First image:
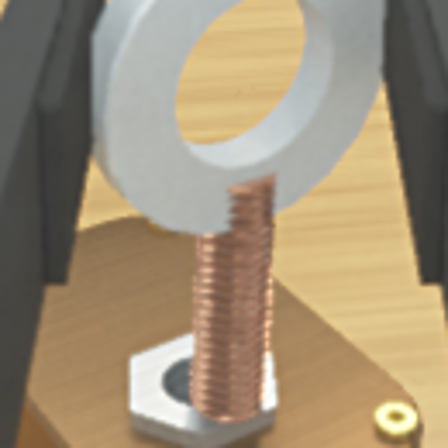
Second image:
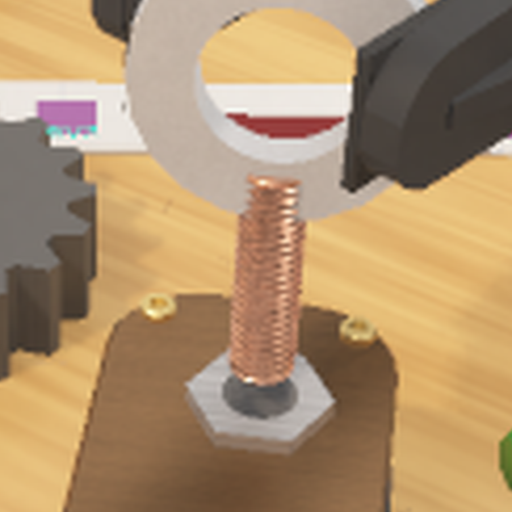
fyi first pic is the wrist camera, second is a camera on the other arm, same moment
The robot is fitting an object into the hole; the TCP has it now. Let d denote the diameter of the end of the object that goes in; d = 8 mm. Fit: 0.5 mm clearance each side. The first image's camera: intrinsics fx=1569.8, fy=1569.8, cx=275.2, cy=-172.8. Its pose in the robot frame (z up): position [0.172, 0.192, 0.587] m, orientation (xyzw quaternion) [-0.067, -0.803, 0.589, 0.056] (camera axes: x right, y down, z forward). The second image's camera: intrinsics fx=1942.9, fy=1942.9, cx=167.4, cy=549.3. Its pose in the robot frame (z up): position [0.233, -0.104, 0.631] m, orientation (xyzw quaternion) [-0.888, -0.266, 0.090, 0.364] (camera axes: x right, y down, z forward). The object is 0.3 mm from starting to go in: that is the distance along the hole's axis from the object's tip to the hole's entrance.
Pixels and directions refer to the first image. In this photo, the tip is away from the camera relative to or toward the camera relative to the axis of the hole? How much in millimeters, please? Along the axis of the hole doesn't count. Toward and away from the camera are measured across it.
Toward, 3.6 mm
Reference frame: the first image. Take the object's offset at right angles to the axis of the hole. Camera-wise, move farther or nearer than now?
Farther
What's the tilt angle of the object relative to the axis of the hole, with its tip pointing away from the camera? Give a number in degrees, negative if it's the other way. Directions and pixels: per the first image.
1.4
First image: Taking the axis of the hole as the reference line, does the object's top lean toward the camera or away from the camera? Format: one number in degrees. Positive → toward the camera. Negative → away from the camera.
1.4
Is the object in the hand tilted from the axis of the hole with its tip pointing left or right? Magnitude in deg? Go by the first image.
Left, 2.0°
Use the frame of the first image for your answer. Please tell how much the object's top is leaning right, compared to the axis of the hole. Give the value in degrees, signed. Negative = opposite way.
2.0
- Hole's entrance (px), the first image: [202, 380]
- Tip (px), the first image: [228, 399]
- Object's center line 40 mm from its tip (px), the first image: [243, 57]
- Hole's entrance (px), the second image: [260, 393]
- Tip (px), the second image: [261, 365]
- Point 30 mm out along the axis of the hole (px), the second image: [279, 180]
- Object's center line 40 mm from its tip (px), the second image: [283, 64]
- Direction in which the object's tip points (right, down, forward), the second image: [-0.02, 0.72, 0.69]
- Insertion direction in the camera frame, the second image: [-0.04, 0.69, 0.72]
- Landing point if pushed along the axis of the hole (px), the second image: [261, 367]
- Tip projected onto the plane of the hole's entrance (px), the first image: [228, 402]
